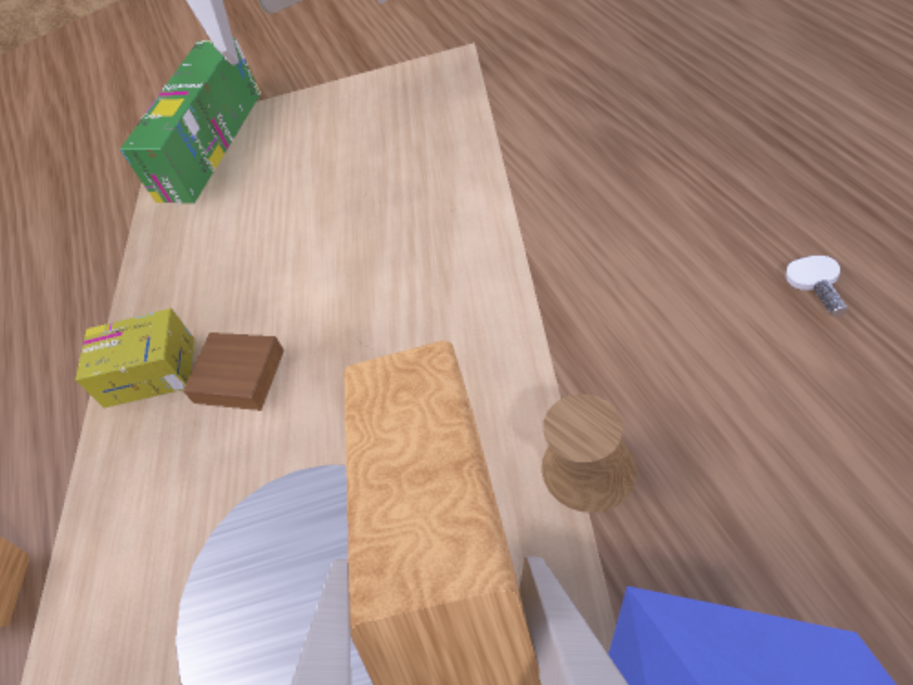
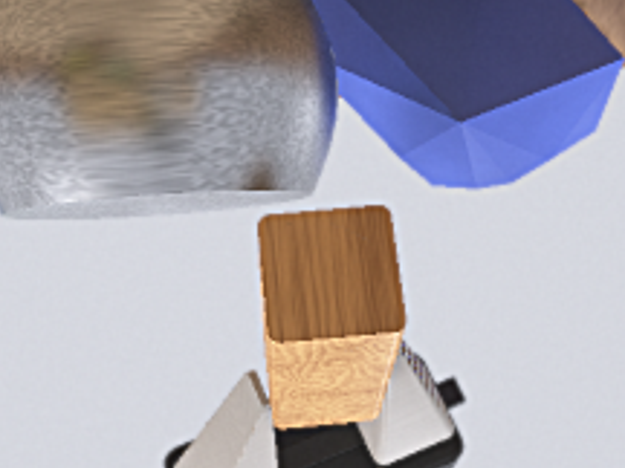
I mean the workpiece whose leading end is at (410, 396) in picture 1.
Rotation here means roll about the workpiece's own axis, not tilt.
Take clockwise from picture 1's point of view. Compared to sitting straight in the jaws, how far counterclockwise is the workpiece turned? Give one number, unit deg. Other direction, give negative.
18
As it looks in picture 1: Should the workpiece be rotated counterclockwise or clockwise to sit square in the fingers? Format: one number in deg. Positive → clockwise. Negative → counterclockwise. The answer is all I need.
18
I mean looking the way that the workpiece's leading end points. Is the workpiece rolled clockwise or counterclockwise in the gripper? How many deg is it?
Counterclockwise, 18°
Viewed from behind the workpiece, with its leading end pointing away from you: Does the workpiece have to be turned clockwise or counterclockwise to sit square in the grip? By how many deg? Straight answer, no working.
Clockwise, 18°
